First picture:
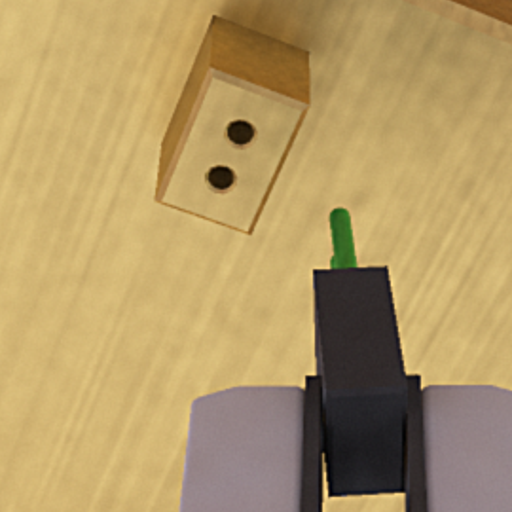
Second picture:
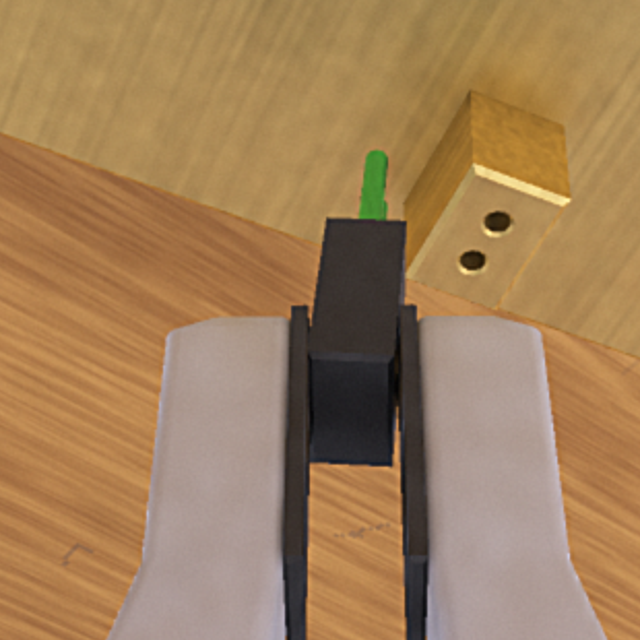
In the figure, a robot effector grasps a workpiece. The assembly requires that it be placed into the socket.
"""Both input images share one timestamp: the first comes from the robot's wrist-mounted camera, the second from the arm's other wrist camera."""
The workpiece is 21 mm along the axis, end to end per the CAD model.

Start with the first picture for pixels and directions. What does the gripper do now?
Swing the workpiece's tail end 3° left and 3° towards the camera, pivoting on its tip. Turn it 24° clockwise, as seen from its tail end. Move the workpiece 7 mm left and 5 mm towards the camera. Then push it straight in.
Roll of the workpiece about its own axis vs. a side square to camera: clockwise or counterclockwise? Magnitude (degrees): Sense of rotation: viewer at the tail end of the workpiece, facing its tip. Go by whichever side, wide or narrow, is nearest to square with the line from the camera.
6° clockwise
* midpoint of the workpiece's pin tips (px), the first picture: (339, 239)
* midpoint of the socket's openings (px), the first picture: (230, 157)
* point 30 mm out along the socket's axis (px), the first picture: (214, 447)
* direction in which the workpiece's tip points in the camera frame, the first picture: [-0.08, -0.65, 0.75]
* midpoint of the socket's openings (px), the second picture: (485, 243)
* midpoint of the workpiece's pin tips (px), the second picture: (376, 183)
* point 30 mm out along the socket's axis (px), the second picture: (499, 617)
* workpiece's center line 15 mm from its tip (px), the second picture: (358, 342)
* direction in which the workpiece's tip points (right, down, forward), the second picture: [0.08, -0.66, 0.74]
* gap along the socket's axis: 1 mm
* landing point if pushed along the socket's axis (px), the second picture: (377, 172)
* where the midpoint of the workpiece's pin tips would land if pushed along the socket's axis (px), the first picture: (339, 230)
